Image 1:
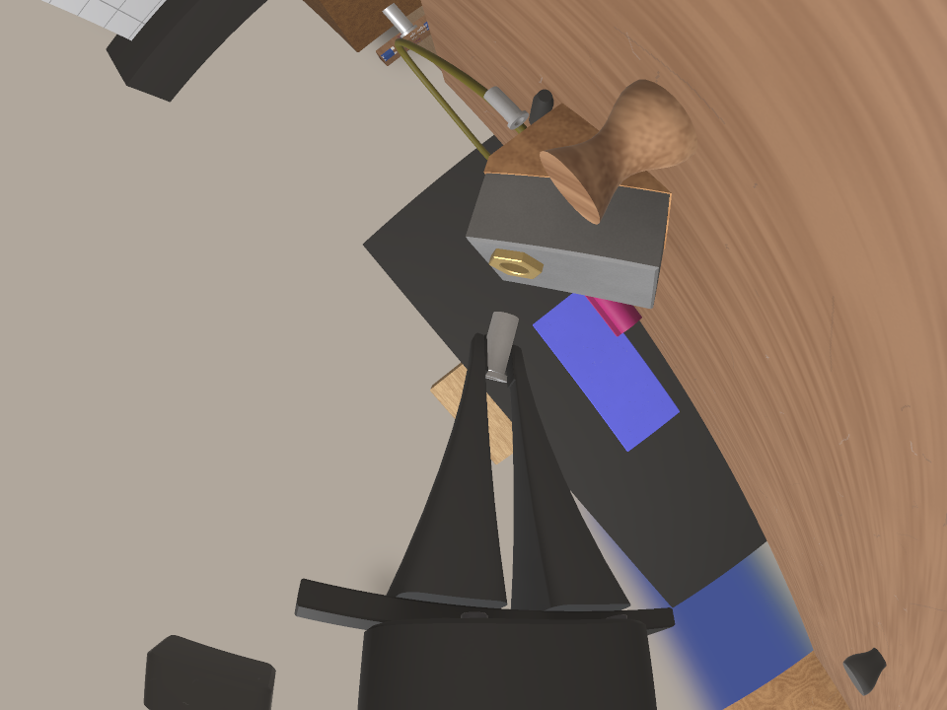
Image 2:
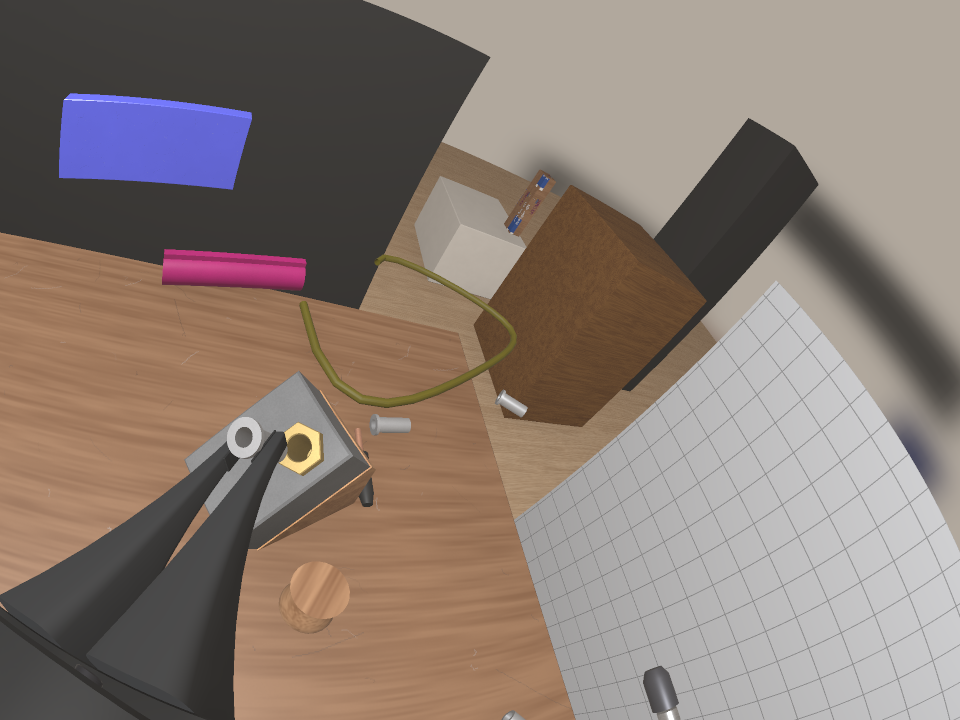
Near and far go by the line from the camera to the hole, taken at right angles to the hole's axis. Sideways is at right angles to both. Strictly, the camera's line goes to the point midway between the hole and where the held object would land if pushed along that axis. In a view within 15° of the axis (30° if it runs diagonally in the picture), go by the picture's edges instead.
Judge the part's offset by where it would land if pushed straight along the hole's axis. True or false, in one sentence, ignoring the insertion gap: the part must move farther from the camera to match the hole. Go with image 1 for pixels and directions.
True, it must move farther from the camera.
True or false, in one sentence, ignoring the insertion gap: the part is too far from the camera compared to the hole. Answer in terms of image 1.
False, it is not too far from the camera.
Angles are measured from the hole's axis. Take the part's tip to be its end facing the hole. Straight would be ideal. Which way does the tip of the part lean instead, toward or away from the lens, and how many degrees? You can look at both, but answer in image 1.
Away from the lens, 1.9°
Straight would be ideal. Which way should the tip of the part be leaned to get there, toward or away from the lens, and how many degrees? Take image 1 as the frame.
Toward the lens, 1.9°
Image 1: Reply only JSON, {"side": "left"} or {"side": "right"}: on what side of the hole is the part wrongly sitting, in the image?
{"side": "right"}
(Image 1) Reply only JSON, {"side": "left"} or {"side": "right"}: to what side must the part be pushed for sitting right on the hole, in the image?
{"side": "left"}
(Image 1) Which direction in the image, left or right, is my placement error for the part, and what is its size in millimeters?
Right, 1.8 mm
